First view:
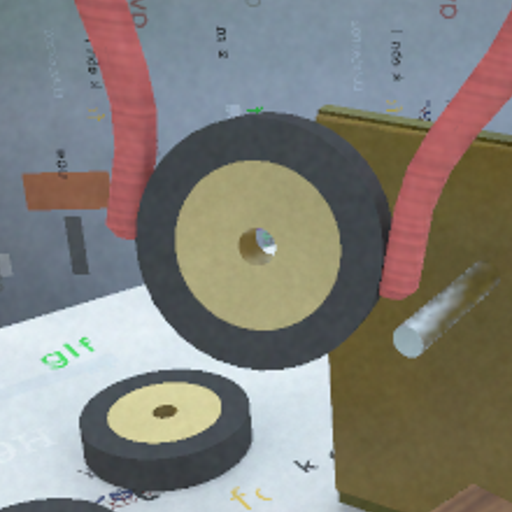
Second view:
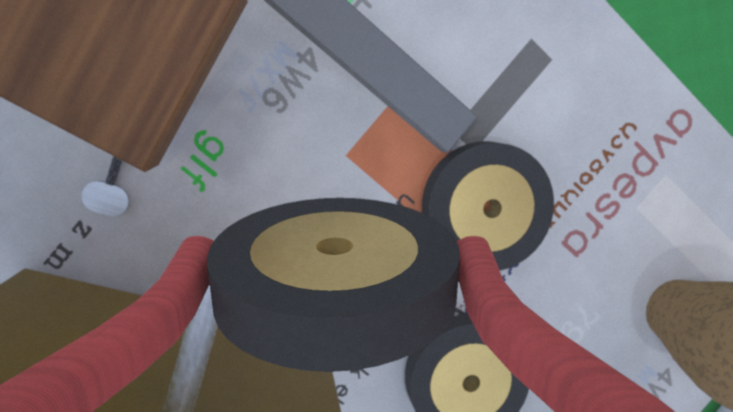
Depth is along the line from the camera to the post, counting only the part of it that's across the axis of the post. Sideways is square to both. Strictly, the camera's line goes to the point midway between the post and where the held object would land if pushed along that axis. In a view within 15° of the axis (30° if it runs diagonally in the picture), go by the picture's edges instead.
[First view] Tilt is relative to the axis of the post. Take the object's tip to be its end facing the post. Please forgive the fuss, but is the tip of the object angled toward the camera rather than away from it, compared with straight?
No

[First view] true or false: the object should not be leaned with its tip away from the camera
true

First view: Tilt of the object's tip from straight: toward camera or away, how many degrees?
Away, 24°

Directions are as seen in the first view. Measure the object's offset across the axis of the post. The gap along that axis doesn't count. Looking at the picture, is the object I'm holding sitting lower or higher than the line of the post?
higher

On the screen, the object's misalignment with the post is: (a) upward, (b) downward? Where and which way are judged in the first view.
(a) upward

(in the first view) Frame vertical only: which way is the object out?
Toward the top

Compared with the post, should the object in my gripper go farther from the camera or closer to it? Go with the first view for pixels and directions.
It should go closer to the camera.

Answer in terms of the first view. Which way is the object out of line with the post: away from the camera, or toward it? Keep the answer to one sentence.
It is out of line away from the camera.

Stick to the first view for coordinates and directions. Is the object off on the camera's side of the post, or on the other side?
the other side
